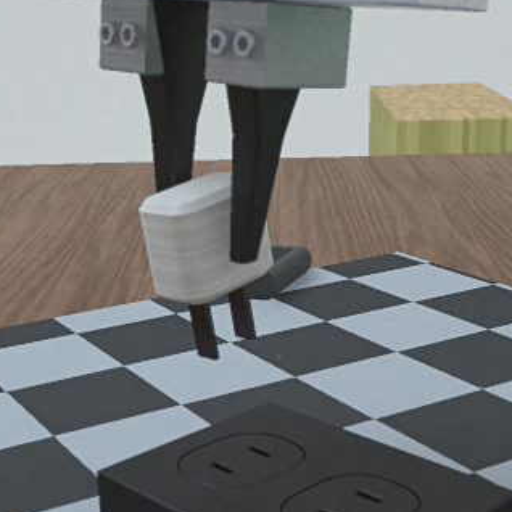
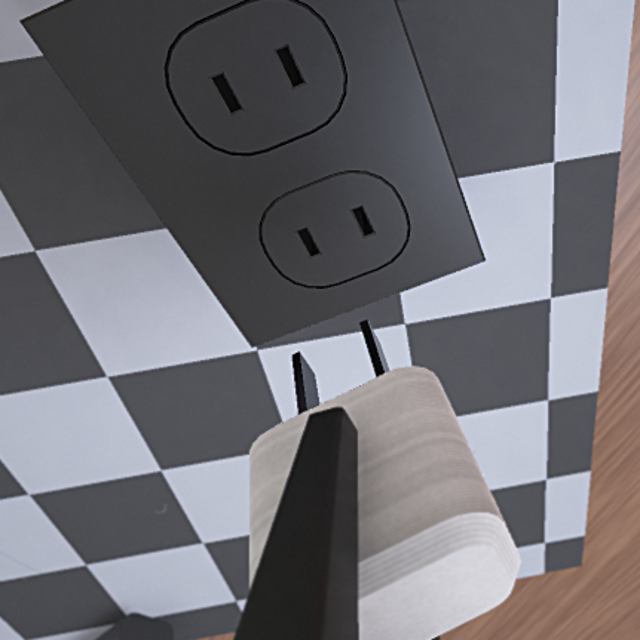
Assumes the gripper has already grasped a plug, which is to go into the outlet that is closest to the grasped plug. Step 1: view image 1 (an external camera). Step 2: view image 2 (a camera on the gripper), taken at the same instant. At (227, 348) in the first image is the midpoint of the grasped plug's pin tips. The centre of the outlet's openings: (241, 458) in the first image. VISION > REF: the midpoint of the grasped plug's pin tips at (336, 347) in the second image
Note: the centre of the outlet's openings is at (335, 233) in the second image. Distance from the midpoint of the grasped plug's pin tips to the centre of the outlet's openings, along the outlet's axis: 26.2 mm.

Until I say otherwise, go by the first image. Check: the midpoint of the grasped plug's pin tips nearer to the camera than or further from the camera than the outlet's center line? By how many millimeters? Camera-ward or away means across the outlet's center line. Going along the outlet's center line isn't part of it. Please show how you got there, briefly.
The first image: tip at (227, 348), outlet at (241, 458)
The second image: tip at (336, 347), outlet at (335, 233)
Let g be the gap along the axis, d the offset away from the first image's camera, and s the offset to the right in the first image
s ≈ -2.5 mm
In the first image it looks 26.9 mm out along the axis: 0.9 g + 0.43 d = 26.9
In the second image it looks 20.0 mm out along the axis: 0.5 g + 0.82 d - 0.3 s = 20.0
Solving: g = 26.3 mm, d = 7.4 mm
So: further, 7.4 mm

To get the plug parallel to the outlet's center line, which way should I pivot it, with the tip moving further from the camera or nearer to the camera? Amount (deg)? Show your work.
If it were straight, the plug would be seen about 71° from end-on
It's seen about 68° from end-on
Its back end leans 71 - 68 = 3° nearer to the camera, so its tip points further from the camera
So: nearer, 3 deg

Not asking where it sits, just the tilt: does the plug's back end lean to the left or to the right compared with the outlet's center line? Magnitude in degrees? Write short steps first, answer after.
Tip at (227, 348)
30 mm back along its center line: (206, 232)
If it were straight, that would be at (223, 228)
The difference has a component of 17.1 px to the left
At about 4.24 px/mm, that's 17.1 / 4.24 = 4.0 mm
Its back end leans asin(4.0 / 30) = 8° that way, so its tip points to the right
So: left, 8 deg

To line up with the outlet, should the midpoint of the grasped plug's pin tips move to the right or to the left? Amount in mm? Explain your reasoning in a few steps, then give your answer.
Tip at (227, 348), outlet at (241, 458)
Gap along the axis ≈ 26.2 mm
Pushed straight in, it lands at (231, 446)
Its miss has a component of 10.1 px to the left
Scale that way ≈ 4.02 px/mm
Offset = 10.1 / 4.02 = 2.5 mm
So: right, 2.5 mm

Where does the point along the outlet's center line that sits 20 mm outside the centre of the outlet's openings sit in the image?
(239, 382)

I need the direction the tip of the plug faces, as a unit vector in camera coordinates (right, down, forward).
[0.17, 0.92, 0.35]

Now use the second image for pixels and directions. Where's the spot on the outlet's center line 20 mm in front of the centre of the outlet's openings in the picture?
(336, 288)

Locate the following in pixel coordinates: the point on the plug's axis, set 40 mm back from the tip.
(396, 609)

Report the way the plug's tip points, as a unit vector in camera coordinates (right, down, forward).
[-0.24, -0.45, 0.86]

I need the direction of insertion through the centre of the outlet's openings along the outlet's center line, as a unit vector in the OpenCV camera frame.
[-0.10, -0.46, 0.88]

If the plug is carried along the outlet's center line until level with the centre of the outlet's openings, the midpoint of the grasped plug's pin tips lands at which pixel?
(335, 264)

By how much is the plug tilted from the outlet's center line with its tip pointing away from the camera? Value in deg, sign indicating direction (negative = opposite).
0
